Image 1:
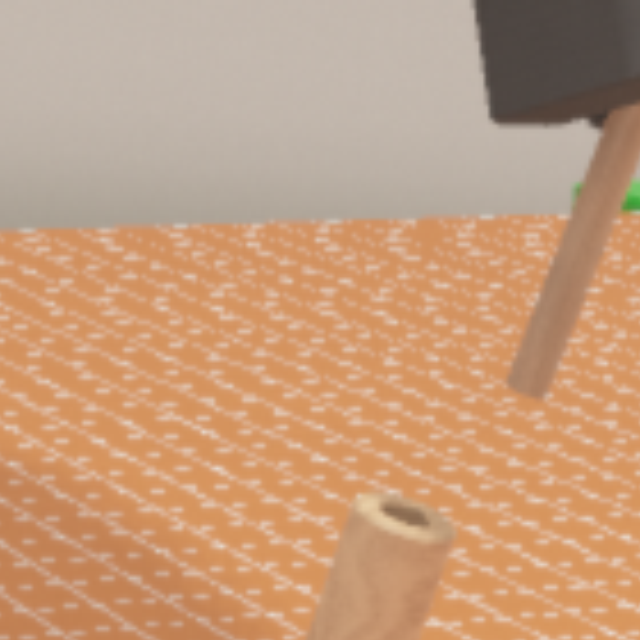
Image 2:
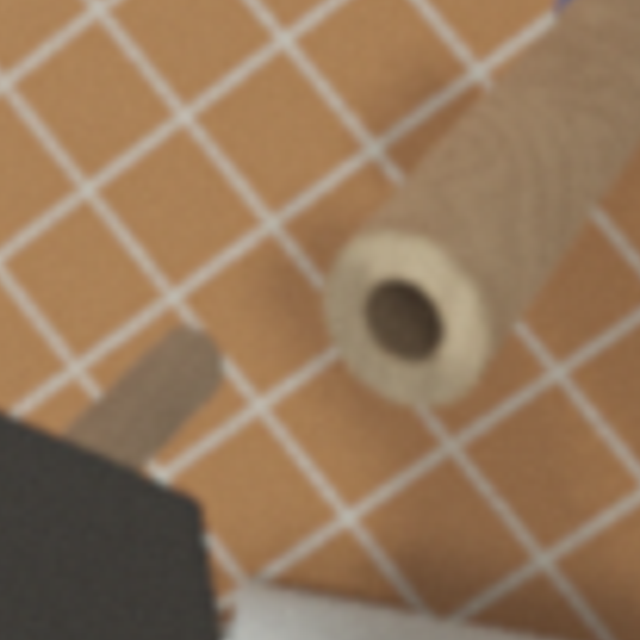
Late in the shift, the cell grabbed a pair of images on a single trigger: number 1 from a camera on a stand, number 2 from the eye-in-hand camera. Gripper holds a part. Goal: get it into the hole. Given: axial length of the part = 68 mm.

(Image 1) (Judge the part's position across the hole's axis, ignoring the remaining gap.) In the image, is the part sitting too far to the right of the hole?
Yes

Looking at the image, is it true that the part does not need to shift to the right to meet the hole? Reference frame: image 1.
Yes

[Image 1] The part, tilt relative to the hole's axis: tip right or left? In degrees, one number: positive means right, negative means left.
-1

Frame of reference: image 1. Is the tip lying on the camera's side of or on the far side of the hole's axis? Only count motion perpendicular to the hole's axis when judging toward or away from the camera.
Camera's side

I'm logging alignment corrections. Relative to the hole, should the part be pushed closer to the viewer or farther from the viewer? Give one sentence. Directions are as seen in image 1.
It should be pushed farther from the viewer.
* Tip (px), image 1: [526, 389]
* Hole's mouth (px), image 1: [405, 514]
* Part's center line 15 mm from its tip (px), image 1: [580, 249]
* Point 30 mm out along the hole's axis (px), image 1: [501, 239]
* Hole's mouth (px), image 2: [403, 321]
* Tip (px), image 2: [191, 361]
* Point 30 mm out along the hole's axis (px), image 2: [224, 546]
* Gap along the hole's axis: 17 mm
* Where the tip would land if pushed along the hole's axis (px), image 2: [295, 253]
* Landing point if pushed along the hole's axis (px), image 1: [469, 547]
